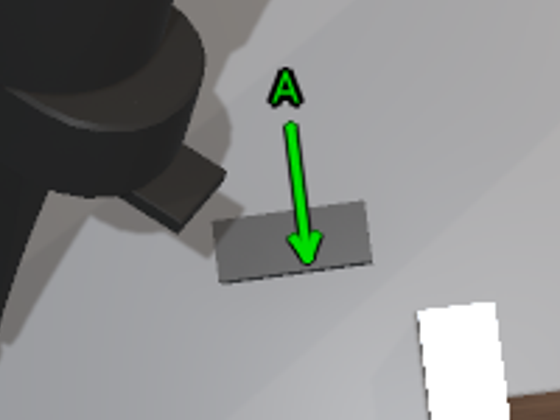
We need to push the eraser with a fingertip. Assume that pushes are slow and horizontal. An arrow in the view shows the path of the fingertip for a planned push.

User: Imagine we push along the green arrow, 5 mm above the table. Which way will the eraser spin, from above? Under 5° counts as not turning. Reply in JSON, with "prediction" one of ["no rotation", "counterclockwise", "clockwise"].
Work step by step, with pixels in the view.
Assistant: The push goes from (290, 126) to (307, 258).
In the view, it goes mostly down.
The center of mass is at (293, 242).
The push's line passes right of the center of mass.
Pushing down, right of the center of mass, turns it clockwise.
Answer: {"prediction": "clockwise"}
